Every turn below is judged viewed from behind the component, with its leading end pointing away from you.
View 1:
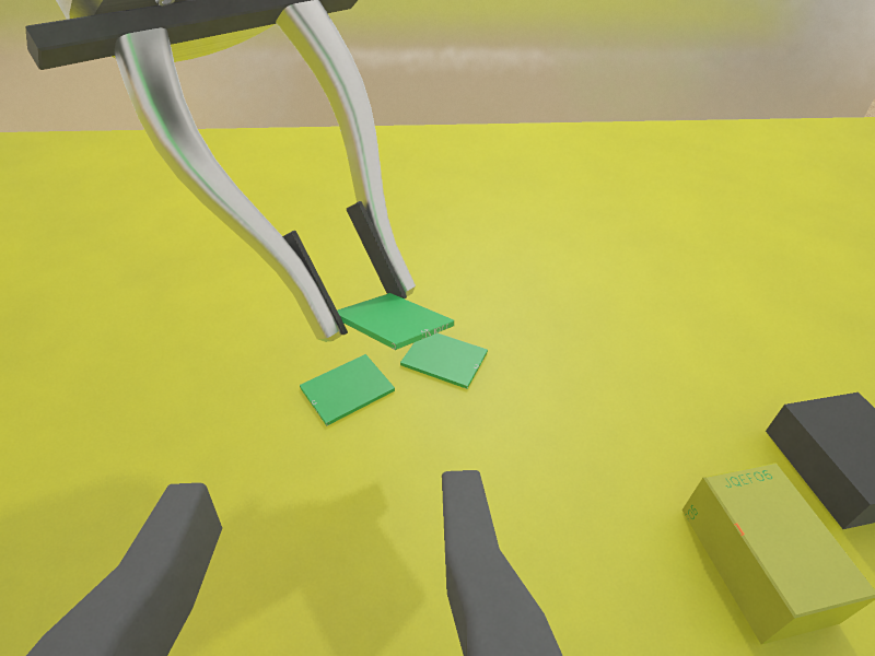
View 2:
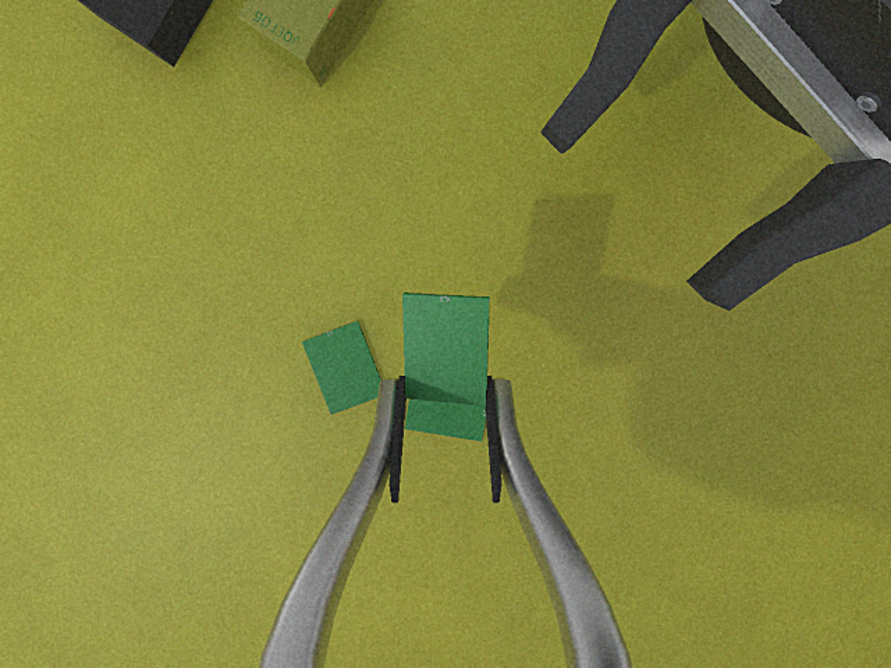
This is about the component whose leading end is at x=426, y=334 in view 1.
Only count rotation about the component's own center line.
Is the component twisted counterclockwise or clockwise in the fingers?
counterclockwise
